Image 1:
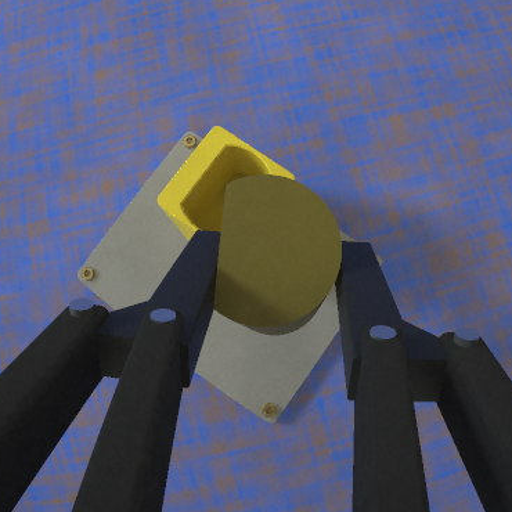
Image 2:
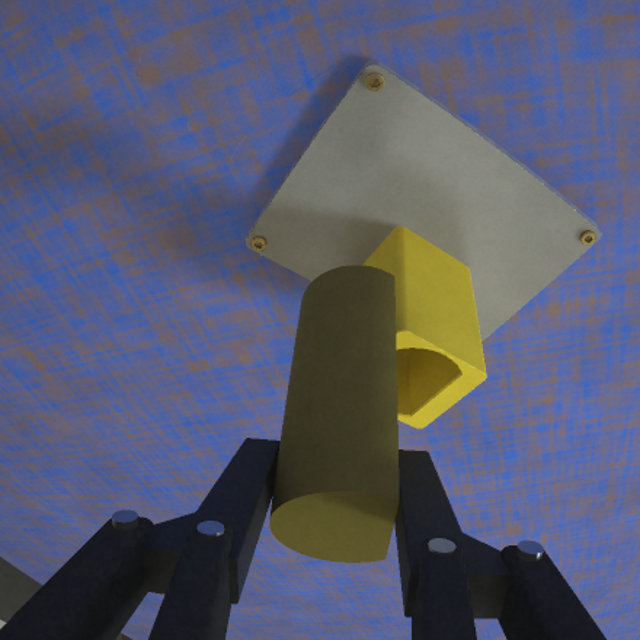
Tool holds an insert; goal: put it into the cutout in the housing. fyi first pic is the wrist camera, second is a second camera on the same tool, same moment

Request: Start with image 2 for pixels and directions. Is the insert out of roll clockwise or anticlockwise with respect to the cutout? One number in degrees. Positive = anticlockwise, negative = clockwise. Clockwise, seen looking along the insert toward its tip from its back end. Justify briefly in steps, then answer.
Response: Across its tip, its midline runs from (313, 308) to (402, 313)
Matched to the cutout, that would run from (319, 290) to (393, 329)
So it's rolled about 30° anticlockwise
Final answer: 30
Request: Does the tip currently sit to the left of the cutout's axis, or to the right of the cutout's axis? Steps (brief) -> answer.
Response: Tip at (357, 310), cutout at (412, 384)
Gap along the axis ≈ 2.9 mm
Pushed straight in, it lands at (358, 304)
Its miss has a component of 54.6 px to the left
Scale that way ≈ 3.03 px/mm
Offset = 54.6 / 3.03 = 18.0 mm
Final answer: Left
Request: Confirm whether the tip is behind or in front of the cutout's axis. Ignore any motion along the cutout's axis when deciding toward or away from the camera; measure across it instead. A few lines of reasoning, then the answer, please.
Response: Image 2: tip at (357, 310), cutout at (412, 384)
Image 1: tip at (274, 286), cutout at (225, 189)
Let g be the gap along the axis, d the offset away from image 2's camera, and s the offset to the right in image 2
s ≈ -18.0 mm
In image 2 it looks -22.9 mm out along the axis: 0.75 g + 0.66 d + 0.04 s = -22.9
In image 1 it looks -38.0 mm out along the axis: 0.31 g + 0.89 d + 0.32 s = -38.0
Solving: g = 3.3 mm, d = -37.4 mm
Final answer: In front
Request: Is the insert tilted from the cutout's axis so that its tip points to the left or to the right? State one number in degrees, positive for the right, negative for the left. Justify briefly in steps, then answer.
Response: Tip at (357, 310)
50 mm back along its center line: (351, 445)
If it were straight, that would be at (349, 446)
The difference has a component of 2.2 px to the right
At about 4.07 px/mm, that's 2.2 / 4.07 = 0.5 mm
Its back end leans asin(0.5 / 50) = 1° that way, so its tip points to the left
Final answer: -1
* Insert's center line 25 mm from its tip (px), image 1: (271, 277)
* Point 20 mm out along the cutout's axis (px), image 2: (413, 430)
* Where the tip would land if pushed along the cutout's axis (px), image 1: (274, 287)
